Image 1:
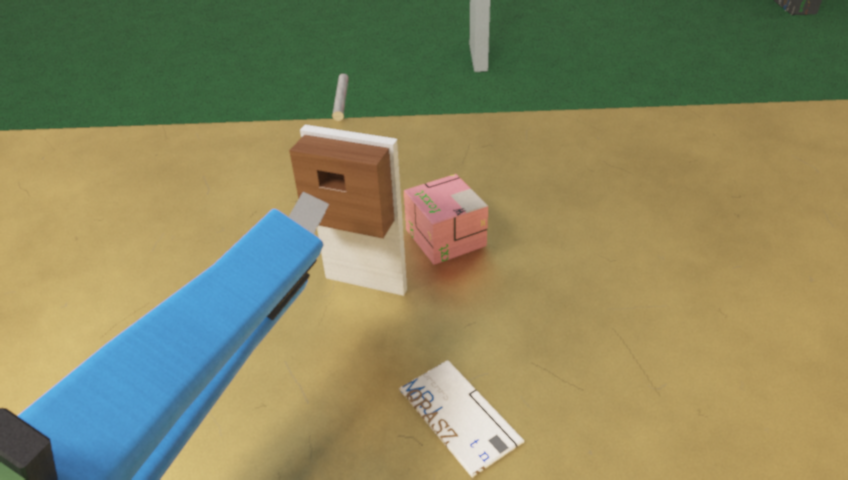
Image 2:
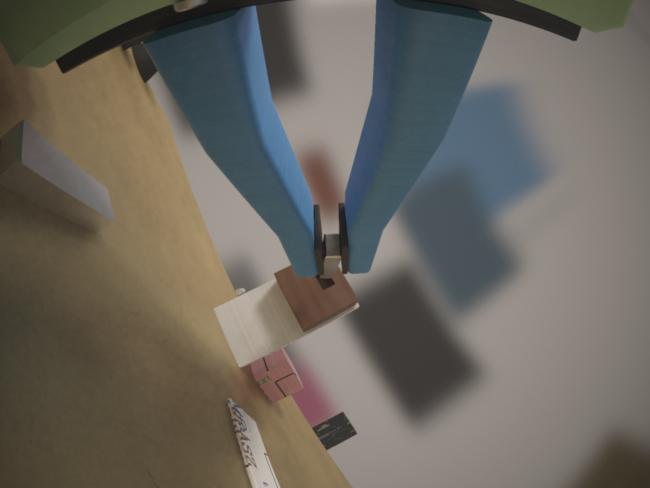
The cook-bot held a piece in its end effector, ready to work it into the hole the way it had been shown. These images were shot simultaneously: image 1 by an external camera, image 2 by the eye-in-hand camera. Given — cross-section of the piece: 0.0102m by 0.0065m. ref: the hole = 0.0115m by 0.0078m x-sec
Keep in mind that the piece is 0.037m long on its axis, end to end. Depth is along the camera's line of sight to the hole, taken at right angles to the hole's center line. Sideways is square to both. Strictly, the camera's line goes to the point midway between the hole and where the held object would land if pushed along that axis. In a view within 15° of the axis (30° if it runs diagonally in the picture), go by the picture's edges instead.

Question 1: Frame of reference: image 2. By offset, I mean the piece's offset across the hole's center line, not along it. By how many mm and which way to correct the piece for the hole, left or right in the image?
0.9 mm left

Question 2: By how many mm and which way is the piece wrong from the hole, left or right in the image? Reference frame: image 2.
0.9 mm right

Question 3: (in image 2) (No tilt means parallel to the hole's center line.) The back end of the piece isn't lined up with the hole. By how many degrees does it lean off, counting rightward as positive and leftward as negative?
+2.5°

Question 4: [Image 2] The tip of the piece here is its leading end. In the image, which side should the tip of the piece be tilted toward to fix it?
Right

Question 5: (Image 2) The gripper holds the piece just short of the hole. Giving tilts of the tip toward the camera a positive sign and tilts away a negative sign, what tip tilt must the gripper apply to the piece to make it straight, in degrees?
+7.0°

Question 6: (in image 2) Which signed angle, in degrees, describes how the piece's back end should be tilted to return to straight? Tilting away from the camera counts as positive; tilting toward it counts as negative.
+7.0°

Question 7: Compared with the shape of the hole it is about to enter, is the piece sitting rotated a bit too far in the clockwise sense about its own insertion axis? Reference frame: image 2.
Yes
